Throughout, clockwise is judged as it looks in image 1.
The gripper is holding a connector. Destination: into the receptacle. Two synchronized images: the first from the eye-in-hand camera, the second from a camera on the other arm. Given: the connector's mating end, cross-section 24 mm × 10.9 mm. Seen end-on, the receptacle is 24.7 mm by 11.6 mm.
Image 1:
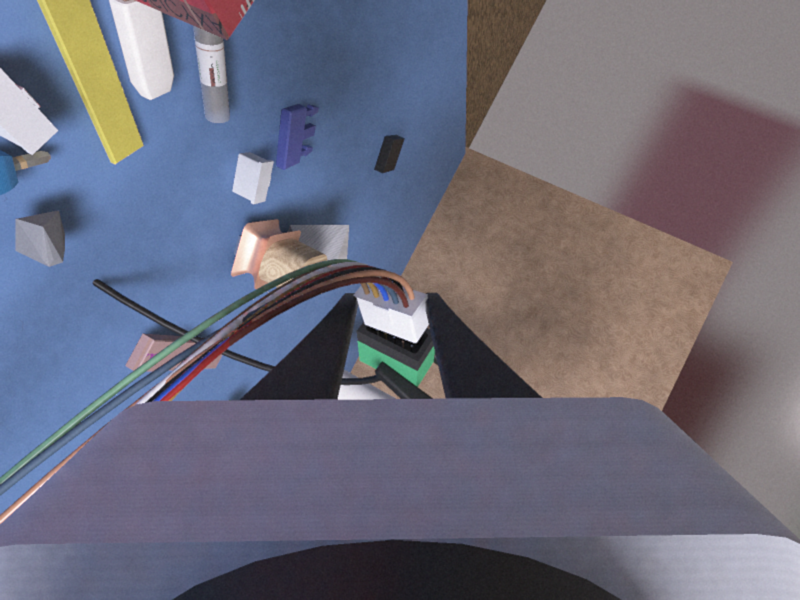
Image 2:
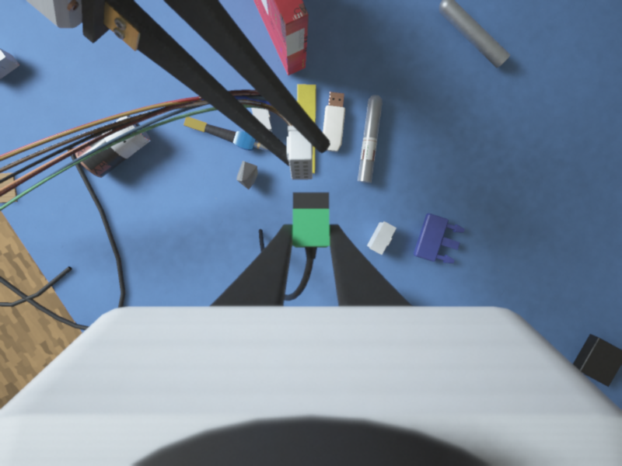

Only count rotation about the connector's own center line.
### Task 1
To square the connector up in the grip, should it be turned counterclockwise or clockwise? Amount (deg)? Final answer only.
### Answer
counterclockwise, 31°
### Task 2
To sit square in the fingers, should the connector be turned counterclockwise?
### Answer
yes
